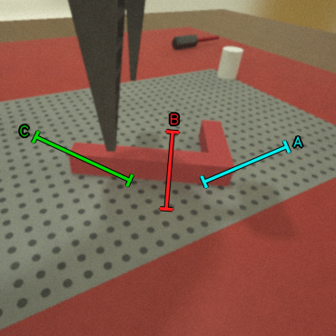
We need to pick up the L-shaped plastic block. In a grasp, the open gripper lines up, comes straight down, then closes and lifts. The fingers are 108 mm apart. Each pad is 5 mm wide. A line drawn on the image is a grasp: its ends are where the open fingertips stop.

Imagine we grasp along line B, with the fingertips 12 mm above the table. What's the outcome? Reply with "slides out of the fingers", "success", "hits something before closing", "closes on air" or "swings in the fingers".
success
